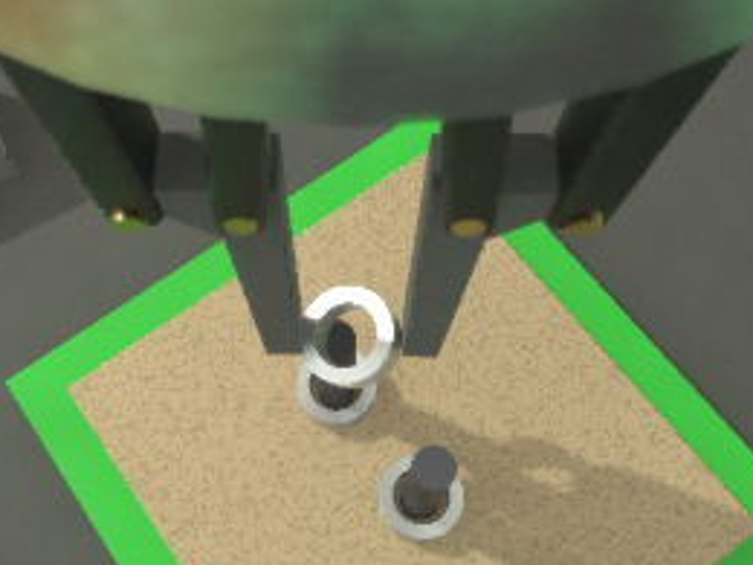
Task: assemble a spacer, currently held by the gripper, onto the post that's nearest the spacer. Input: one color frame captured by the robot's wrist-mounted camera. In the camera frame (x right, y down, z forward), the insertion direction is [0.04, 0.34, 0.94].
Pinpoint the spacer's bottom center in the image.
(357, 341)
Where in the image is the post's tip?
(334, 339)
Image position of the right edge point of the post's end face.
(356, 339)
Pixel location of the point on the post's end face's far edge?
(334, 318)
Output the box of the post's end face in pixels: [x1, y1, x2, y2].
[312, 318, 356, 359]
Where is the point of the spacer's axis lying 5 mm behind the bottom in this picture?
(348, 337)
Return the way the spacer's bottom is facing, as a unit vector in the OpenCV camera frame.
[0.38, 0.18, 0.91]
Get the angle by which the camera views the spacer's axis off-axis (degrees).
22.1
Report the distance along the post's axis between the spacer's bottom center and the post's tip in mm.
3.6 mm
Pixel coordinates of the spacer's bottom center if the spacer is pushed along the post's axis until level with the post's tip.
(356, 347)
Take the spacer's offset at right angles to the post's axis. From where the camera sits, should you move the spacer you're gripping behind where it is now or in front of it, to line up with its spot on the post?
Behind
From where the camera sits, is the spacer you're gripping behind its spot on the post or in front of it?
In front
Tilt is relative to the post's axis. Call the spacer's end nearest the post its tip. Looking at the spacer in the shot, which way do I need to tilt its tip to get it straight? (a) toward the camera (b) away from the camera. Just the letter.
a
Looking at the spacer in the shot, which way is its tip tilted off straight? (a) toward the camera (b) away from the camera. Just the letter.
b
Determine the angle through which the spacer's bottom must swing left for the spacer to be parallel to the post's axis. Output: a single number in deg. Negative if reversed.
19.9
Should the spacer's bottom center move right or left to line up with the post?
left
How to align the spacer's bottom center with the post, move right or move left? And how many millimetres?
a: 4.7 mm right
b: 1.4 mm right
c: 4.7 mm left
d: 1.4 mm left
c
